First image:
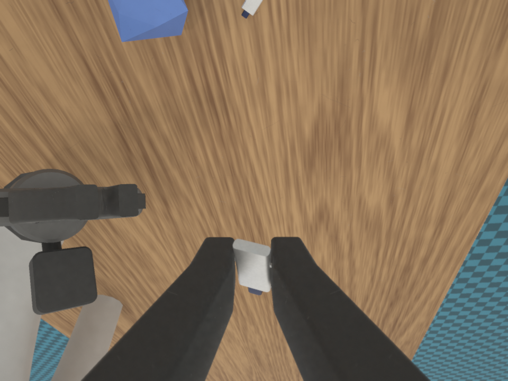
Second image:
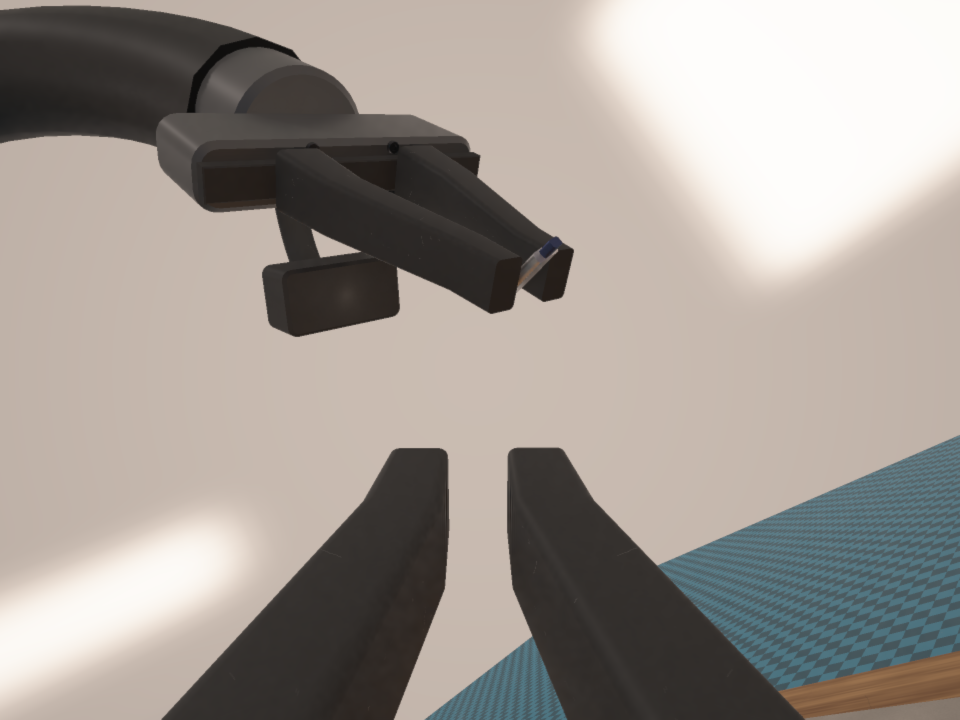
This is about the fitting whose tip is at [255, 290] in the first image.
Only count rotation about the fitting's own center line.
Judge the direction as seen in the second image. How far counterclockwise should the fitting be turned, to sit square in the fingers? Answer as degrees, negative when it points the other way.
-18.4
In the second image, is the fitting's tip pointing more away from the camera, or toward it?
toward
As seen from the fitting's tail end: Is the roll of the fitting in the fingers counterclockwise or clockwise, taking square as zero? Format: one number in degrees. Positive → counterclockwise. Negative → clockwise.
-18.4
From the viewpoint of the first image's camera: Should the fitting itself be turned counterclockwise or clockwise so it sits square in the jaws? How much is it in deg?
18.4° counterclockwise
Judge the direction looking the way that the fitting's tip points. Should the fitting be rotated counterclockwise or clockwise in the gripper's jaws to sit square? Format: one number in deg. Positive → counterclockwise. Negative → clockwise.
18.4
